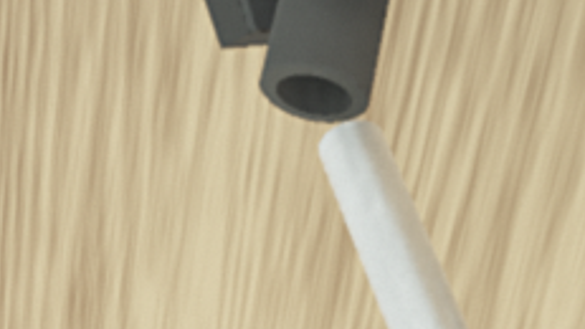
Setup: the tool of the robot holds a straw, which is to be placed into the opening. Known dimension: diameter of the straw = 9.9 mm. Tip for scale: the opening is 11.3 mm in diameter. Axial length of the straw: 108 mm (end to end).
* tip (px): (351, 143)
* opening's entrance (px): (314, 95)
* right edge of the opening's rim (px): (351, 103)
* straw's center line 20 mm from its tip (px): (392, 242)
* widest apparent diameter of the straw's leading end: 67 px
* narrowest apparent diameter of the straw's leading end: 43 px
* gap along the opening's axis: 7 mm
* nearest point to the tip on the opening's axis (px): (305, 134)
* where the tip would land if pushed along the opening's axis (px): (359, 105)
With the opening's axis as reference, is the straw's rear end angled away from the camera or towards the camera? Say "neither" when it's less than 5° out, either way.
towards
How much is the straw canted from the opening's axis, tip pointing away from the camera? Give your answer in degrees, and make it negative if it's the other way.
+17
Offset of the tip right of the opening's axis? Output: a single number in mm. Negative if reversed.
+7
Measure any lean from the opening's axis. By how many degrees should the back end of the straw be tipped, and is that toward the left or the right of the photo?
24°, toward the left.
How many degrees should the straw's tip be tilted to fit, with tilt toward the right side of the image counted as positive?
24°
